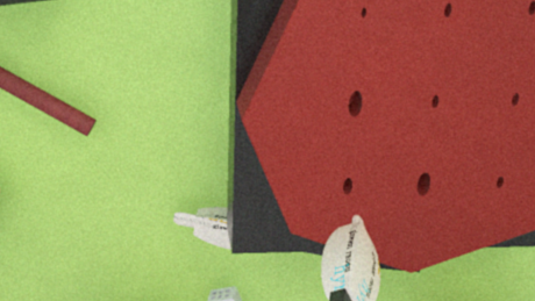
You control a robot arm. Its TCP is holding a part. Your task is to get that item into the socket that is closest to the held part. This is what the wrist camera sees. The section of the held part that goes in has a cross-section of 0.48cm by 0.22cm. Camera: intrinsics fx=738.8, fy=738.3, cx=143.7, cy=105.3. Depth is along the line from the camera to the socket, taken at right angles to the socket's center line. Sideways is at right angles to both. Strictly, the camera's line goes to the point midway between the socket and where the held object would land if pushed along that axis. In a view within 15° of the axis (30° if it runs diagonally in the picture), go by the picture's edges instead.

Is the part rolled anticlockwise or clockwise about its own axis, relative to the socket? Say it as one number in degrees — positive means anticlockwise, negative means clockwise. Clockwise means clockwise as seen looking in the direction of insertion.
29
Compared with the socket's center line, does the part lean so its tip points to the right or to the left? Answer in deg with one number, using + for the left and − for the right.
-17
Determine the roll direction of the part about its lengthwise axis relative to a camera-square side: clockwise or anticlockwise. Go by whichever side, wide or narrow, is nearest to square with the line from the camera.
Anticlockwise
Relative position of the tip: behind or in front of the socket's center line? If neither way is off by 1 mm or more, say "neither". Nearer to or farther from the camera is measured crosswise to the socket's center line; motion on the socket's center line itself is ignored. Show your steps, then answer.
Tip at (359, 220), socket at (347, 186)
Gap along the axis ≈ 20.7 mm
Pushed straight in, it lands at (338, 178)
Its miss has a component of 11.0 px toward the viewer
Scale that way ≈ 3.25 px/mm
Offset = 11.0 / 3.25 = 3.4 mm
So: In front
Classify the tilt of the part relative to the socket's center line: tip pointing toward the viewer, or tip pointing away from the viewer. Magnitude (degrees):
Away, 11°
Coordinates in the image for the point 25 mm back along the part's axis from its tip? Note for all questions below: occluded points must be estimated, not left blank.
(349, 280)
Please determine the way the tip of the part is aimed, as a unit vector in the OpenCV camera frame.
[0.34, -0.36, 0.87]
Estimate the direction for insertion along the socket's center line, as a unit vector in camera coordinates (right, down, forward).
[0.00, -0.40, 0.92]
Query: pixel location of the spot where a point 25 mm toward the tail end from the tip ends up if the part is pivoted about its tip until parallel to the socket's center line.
(391, 286)
